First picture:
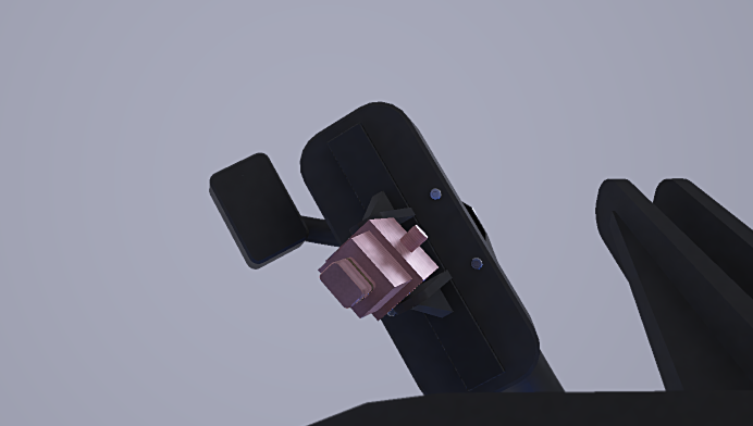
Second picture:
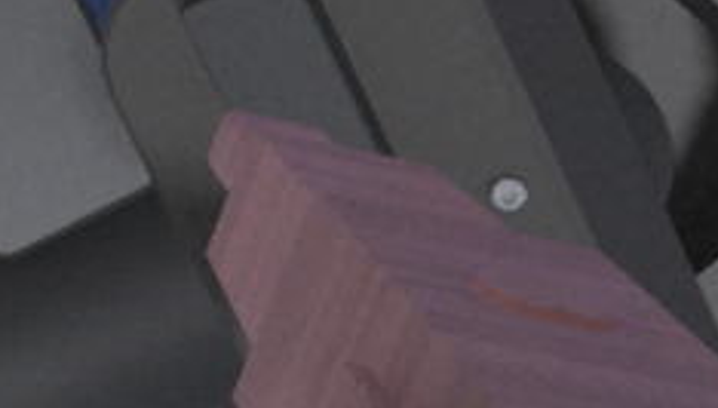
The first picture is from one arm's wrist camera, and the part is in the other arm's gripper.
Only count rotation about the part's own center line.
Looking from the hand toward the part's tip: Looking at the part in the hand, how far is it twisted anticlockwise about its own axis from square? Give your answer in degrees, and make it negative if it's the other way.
-13
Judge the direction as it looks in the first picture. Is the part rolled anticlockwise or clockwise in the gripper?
Anticlockwise
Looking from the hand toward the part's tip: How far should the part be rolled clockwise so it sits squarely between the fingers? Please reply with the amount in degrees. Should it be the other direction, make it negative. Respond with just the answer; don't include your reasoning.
-13
